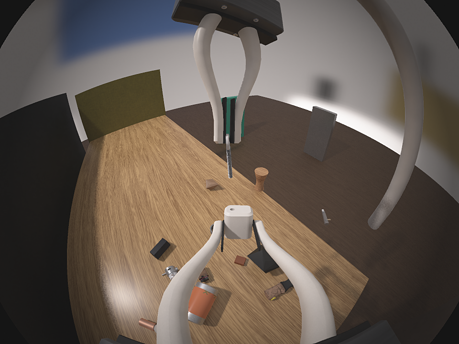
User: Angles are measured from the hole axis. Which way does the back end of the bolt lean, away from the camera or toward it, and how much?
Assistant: Toward the camera, 12 degrees.

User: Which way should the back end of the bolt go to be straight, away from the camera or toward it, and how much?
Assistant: Away from the camera, 12 degrees.

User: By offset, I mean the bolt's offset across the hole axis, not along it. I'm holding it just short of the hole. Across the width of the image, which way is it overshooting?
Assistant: To the left.

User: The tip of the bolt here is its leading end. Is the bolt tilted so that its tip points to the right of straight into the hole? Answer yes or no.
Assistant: yes

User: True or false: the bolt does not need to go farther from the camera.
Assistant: True

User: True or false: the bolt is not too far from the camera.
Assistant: False

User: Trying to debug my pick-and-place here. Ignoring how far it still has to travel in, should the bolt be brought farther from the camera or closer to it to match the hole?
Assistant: Closer
